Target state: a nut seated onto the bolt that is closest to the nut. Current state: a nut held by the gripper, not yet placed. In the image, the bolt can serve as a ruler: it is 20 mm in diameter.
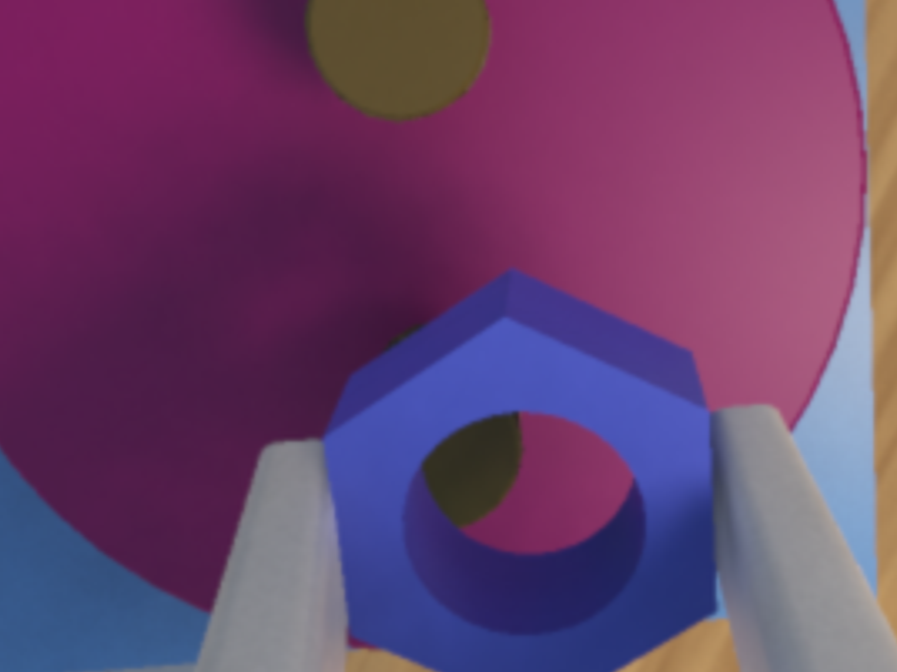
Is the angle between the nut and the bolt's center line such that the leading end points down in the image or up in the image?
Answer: Up
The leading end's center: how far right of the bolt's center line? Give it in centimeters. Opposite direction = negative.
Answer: 1.0
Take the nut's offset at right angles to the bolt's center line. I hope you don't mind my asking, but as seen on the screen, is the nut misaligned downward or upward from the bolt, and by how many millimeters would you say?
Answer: Upward, 6 mm
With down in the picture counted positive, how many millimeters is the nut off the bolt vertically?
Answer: -6 mm
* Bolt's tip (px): (436, 452)
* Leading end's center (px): (528, 455)
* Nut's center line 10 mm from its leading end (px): (526, 495)
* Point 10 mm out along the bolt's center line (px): (434, 475)
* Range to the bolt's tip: 16.8 cm
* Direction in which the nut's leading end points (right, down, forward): [0.01, -0.34, 0.94]
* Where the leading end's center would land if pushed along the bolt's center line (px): (520, 397)
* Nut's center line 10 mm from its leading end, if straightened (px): (532, 483)
